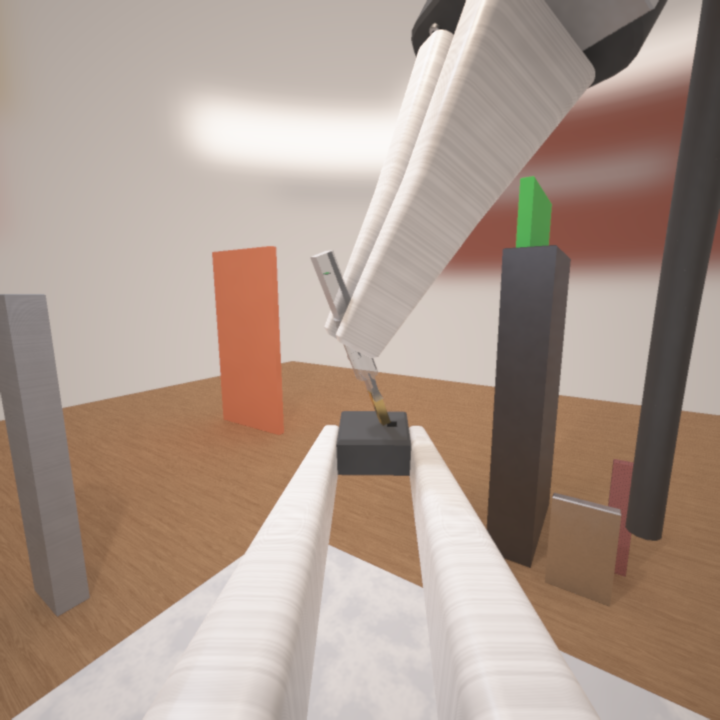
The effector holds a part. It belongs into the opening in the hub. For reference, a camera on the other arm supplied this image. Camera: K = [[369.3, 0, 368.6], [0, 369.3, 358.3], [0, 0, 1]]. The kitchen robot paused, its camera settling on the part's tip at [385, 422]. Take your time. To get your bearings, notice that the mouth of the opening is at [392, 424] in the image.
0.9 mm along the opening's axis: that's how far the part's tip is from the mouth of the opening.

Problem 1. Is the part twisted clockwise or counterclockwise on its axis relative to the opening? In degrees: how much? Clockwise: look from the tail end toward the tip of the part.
Unclear from this view: probably between 4.0° counterclockwise and 50.0° counterclockwise. I'd look again from closer, or from another side.
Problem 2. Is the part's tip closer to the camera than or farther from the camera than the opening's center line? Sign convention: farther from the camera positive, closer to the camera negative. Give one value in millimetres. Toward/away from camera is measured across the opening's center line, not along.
-0.3
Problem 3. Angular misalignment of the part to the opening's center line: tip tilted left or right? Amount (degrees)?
19.0° right
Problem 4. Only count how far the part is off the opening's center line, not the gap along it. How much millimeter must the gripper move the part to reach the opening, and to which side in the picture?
2.8 mm to the right
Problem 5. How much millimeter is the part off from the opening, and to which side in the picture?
2.8 mm to the left
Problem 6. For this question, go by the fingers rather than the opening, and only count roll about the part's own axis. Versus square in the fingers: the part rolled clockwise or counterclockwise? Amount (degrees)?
Can't tell exactly from this view: somewhere between 11.0° clockwise and 35.0° counterclockwise. A closer look or another angle would help.
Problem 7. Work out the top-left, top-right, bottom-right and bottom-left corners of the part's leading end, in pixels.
[379, 422], [387, 418], [391, 422], [383, 426]
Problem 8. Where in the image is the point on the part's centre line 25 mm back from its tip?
[365, 369]
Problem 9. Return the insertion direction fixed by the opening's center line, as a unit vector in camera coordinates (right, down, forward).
[0.00, 0.92, 0.39]
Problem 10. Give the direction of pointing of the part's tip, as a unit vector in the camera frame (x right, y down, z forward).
[0.33, 0.88, 0.35]
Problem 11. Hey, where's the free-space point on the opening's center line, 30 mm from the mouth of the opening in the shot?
[393, 356]
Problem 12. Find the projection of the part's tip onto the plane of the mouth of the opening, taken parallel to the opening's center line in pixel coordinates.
[385, 424]
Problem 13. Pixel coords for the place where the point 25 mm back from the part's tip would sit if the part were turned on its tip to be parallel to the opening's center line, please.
[386, 366]
